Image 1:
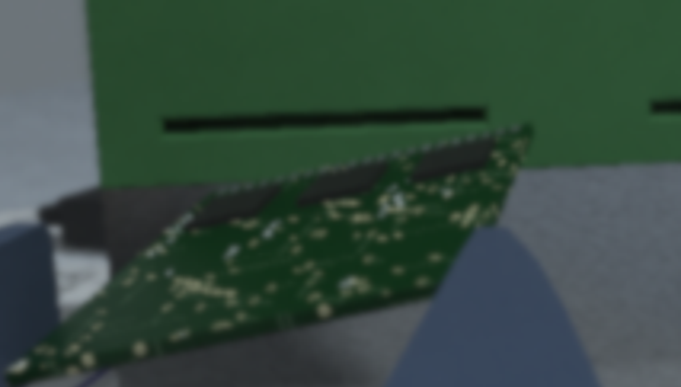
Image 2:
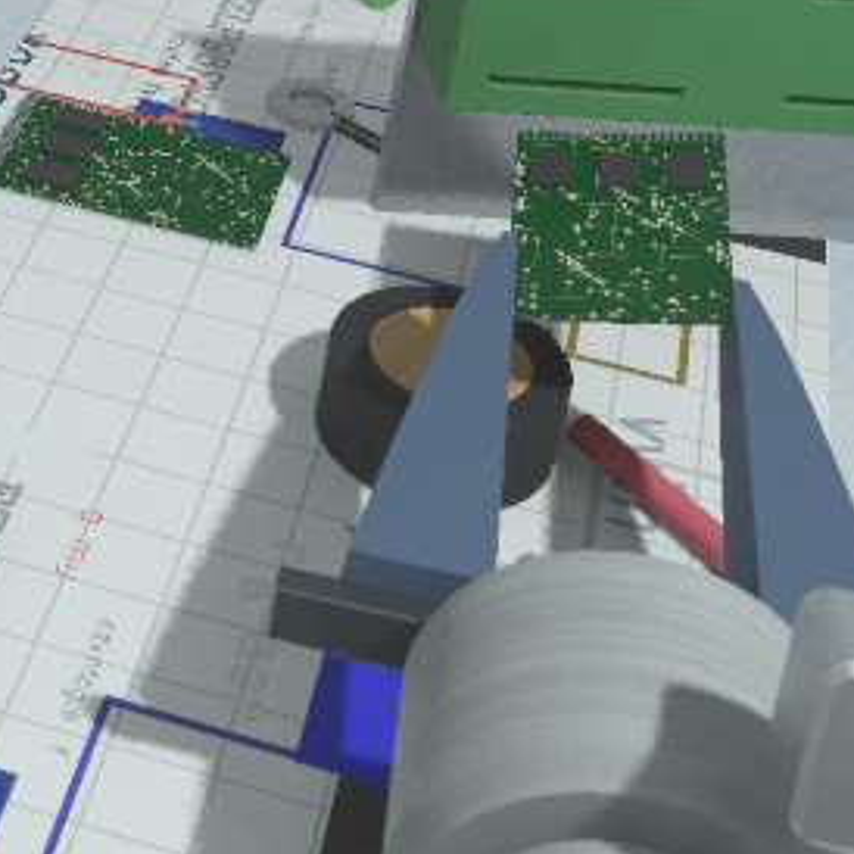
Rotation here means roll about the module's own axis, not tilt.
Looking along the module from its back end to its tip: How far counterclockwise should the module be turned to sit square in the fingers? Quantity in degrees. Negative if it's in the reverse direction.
-13
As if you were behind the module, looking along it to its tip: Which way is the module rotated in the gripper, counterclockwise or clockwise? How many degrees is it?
Counterclockwise, 13°
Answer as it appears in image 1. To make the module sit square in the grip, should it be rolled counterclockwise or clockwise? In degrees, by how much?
Clockwise, 13°
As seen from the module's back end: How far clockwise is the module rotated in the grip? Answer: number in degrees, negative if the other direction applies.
-13
